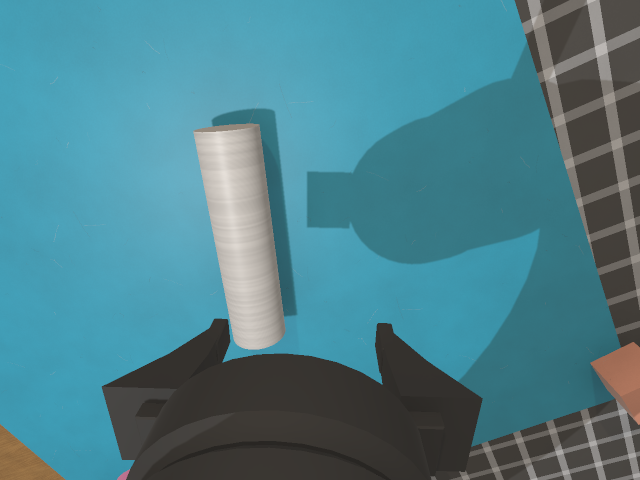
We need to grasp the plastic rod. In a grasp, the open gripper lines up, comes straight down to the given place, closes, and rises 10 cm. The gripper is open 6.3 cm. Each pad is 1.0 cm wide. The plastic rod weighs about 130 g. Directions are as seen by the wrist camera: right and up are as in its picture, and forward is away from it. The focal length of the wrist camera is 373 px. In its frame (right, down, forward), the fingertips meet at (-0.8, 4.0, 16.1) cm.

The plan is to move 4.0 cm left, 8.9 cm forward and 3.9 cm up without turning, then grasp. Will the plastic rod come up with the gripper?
Yes

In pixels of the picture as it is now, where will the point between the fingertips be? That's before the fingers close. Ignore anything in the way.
(249, 241)

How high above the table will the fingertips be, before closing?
0.7 cm
